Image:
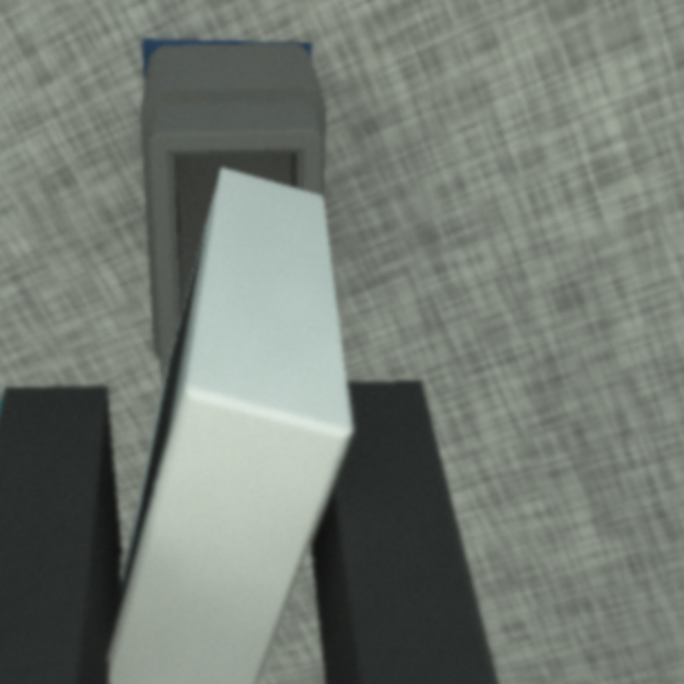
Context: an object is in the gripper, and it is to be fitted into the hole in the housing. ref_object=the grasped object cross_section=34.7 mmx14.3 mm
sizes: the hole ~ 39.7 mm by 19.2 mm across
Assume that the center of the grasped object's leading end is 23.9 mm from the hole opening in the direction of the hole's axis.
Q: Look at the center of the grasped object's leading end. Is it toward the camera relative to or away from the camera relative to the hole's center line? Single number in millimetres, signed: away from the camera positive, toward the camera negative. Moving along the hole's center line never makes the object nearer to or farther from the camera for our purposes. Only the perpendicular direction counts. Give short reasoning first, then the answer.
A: Tip at (238, 296), hole at (237, 274)
Gap along the axis ≈ 23.9 mm
Pushed straight in, it lands at (234, 231)
Its miss has a component of 42.7 px toward the camera
Scale that way ≈ 5.72 px/mm
Offset = 42.7 / 5.72 = 7.5 mm
=> -7.5

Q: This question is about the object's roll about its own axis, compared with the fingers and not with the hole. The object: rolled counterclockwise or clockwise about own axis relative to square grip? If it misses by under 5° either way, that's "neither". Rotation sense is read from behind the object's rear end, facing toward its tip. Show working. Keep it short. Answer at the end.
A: Across its tip, its midline runs from (193, 283) to (282, 307)
Square in the fingers, that would run from (192, 295) to (284, 296)
So it's rolled about 16° clockwise
=> clockwise

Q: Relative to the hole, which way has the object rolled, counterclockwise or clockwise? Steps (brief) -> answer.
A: Across its tip, its midline runs from (193, 283) to (282, 307)
Matched to the hole, that would run from (192, 295) to (284, 296)
So it's rolled about 16° clockwise
=> clockwise

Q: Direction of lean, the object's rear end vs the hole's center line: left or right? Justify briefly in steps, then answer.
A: Tip at (238, 296)
50 mm back along its center line: (223, 472)
If it were straight, that would be at (250, 501)
The difference has a component of 25.3 px left
At about 9.6 px/mm, that's 25.3 / 9.6 = 2.6 mm
Its rear end leans asin(2.6 / 50) = 3° that way, so its tip points right
=> left

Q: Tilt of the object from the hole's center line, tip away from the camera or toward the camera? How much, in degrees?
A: away, 4°

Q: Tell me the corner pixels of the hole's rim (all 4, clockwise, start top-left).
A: (173, 157), (298, 155), (294, 378), (183, 380)

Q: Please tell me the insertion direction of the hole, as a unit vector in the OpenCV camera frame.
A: [-0.02, -0.53, 0.85]

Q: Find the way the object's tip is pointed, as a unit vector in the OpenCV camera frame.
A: [0.04, -0.46, 0.88]

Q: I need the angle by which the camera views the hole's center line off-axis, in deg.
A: 24°

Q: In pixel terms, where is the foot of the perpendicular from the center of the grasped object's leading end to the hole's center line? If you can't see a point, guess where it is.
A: (241, 342)
